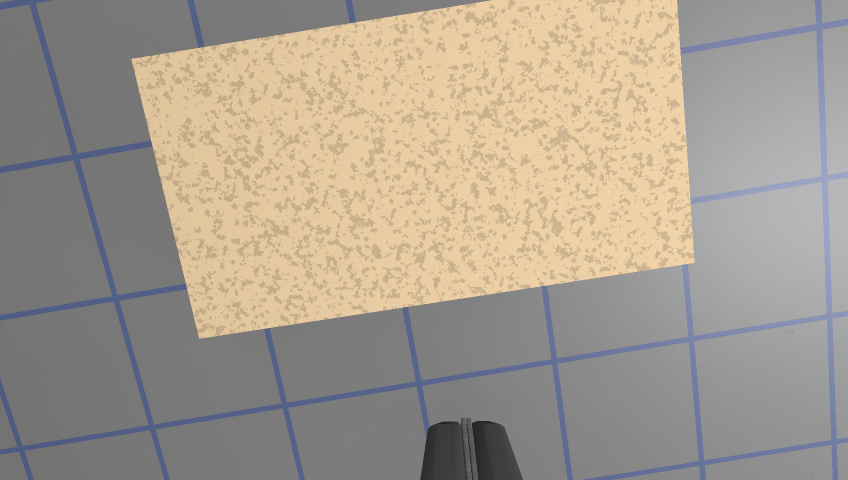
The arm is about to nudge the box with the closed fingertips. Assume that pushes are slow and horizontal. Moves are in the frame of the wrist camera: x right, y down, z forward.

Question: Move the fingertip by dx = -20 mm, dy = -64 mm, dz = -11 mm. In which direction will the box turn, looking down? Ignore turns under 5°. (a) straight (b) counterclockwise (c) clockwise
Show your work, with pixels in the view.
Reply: The push goes from [465, 435] to [373, 149].
In the view, it goes mostly up.
The center of mass is at [423, 163].
The push's line passes left of the center of mass.
Pushing up, left of the center of mass, turns it clockwise.
Answer: c
